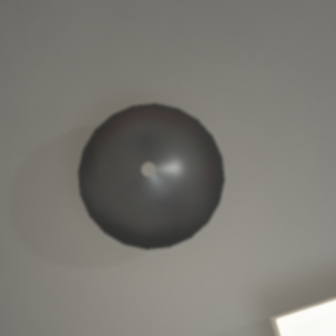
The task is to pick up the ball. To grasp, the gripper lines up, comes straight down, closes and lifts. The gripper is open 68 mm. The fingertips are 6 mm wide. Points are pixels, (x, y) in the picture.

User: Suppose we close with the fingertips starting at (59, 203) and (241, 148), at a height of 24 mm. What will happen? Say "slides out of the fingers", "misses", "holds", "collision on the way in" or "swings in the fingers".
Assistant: holds
